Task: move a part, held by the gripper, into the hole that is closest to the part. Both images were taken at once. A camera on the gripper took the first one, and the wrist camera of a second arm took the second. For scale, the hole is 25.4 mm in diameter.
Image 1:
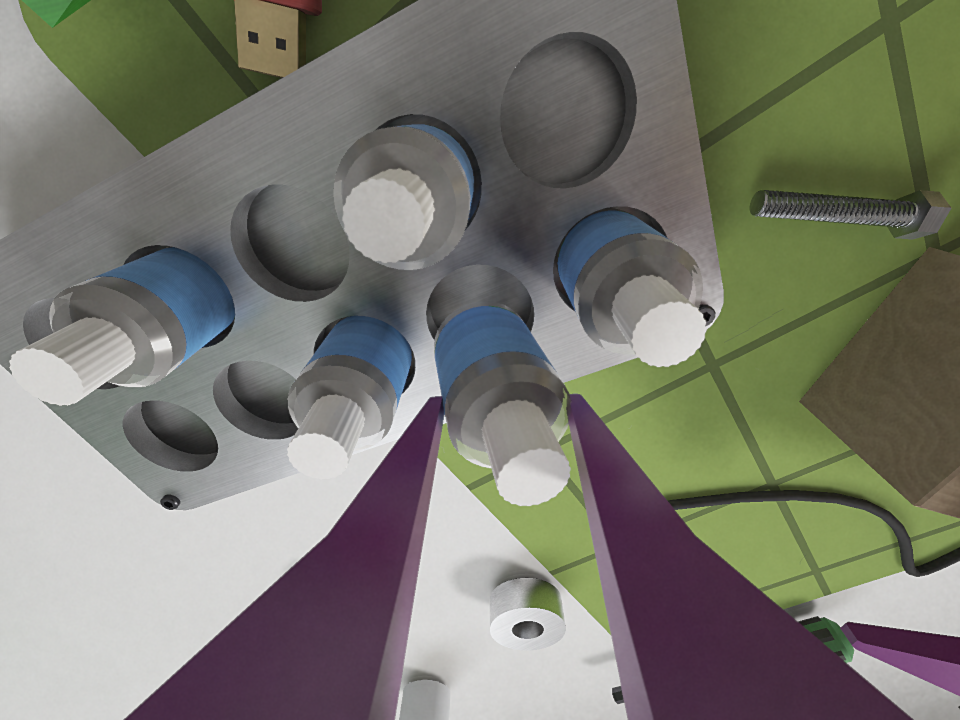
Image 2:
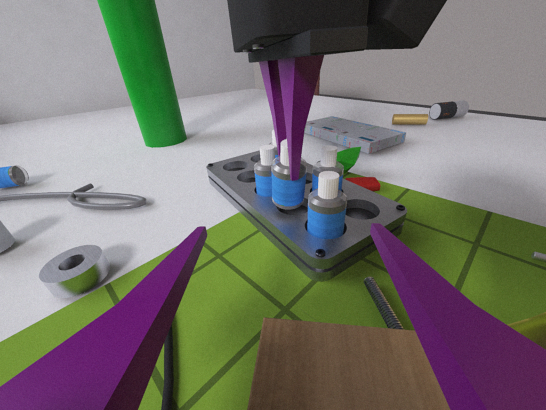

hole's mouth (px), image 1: [480, 317]
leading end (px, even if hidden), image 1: [480, 342]
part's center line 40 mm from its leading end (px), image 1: [526, 459]
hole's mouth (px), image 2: [294, 205]
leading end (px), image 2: [287, 200]
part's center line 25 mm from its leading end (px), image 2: [289, 171]
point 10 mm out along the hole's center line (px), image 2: [293, 192]
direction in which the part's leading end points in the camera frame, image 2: [0.01, 0.74, 0.67]
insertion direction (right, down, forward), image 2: [0.06, 0.85, 0.53]
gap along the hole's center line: 4.1 mm
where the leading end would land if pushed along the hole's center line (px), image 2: [288, 205]
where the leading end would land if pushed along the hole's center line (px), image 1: [480, 334]
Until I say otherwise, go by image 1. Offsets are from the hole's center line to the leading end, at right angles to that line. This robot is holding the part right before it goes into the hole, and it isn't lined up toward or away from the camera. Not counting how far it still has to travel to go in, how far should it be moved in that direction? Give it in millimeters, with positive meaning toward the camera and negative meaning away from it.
+4.4 mm
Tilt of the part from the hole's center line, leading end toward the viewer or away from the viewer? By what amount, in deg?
away, 1 degree
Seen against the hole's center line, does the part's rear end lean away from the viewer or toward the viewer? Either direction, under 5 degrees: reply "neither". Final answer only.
neither
